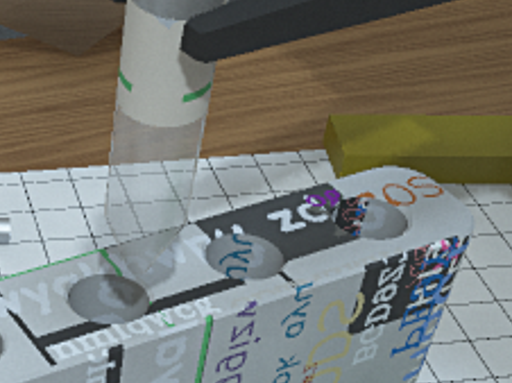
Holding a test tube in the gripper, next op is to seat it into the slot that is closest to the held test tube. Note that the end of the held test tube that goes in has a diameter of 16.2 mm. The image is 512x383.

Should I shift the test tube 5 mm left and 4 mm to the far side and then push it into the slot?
No. Swing the test tube's back end 7° to the far side, pivoting on its tip. Then make that move, and slide it straight in.

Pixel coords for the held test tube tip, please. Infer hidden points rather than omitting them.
(137, 268)

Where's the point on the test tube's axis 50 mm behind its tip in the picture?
(169, 50)

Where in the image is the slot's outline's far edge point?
(112, 271)

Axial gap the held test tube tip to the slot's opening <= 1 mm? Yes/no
no

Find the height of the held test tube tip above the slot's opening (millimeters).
11 mm

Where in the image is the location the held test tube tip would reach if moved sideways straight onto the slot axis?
(113, 254)

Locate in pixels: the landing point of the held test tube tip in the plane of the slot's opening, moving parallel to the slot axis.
(132, 309)
